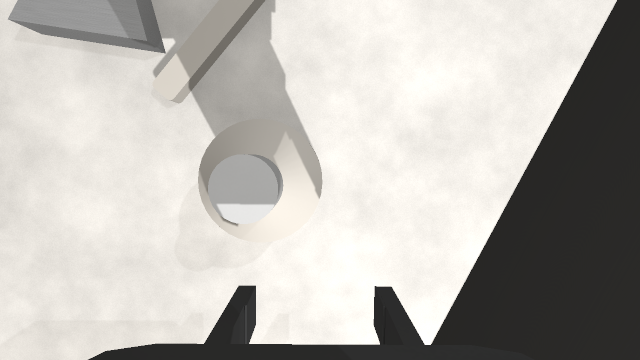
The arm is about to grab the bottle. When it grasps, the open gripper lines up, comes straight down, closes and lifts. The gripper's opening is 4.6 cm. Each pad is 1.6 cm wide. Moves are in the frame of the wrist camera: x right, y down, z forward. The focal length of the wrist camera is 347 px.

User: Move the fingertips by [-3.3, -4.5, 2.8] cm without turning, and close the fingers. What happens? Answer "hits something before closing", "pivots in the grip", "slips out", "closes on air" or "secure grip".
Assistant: secure grip

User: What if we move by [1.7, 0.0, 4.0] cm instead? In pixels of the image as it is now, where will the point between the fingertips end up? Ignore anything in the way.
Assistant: [349, 275]

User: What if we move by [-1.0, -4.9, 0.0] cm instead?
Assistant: [289, 178]
